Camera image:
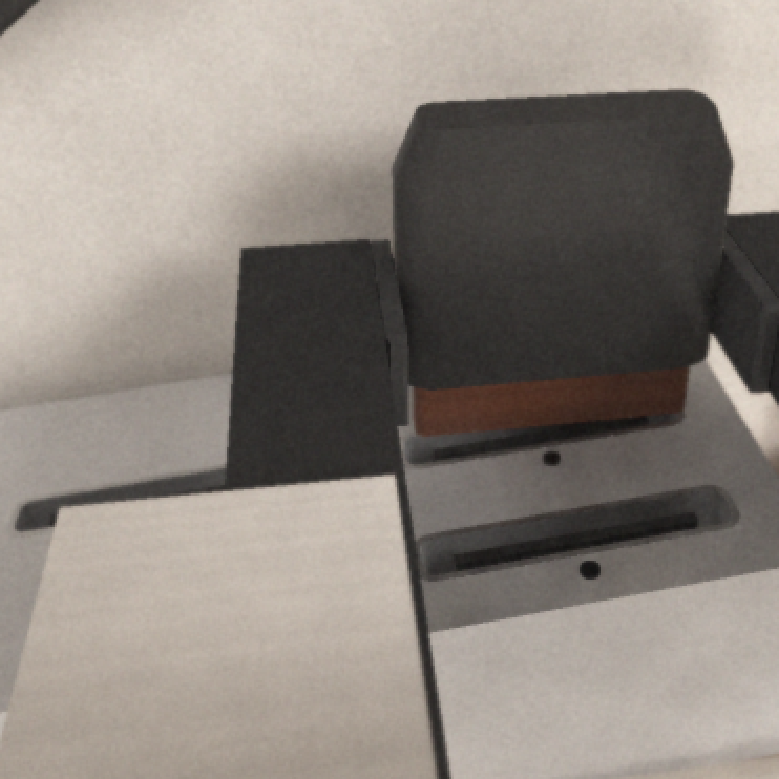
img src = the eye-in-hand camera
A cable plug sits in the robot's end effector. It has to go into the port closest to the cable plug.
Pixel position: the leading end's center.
(549, 413)
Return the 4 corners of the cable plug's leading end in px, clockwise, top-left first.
(411, 413), (674, 389), (687, 413), (415, 439)
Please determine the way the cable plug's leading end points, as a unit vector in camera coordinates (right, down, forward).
[0.00, 0.91, 0.42]
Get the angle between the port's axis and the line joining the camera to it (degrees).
50
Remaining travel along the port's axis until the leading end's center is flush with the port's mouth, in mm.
1.6 mm
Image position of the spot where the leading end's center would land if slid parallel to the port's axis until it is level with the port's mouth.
(550, 424)
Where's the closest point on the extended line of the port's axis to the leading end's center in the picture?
(540, 418)
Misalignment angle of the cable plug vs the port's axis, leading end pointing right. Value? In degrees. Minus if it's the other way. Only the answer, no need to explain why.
-5
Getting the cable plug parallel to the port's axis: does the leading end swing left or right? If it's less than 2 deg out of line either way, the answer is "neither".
right
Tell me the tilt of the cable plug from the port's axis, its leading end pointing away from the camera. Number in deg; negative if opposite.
0
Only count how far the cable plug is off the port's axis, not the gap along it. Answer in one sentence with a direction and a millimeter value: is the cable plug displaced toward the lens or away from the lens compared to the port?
It is displaced 0.7 mm away from the lens.
